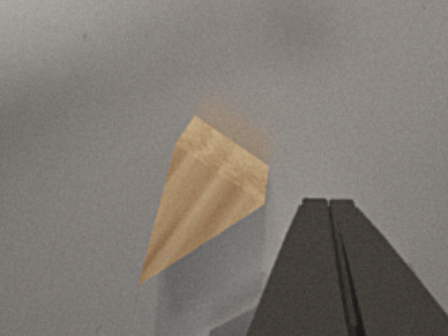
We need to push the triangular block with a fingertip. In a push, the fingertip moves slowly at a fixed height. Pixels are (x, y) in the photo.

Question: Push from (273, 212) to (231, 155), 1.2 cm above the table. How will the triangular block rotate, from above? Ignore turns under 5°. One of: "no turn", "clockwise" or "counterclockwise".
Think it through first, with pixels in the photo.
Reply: In the photo, it goes mostly up.
The center of mass is at (201, 191). Projected to the push's height, it's at (204, 182).
The push's line passes right of the center of mass.
Pushing up, right of the center of mass, turns it counterclockwise.
Answer: counterclockwise
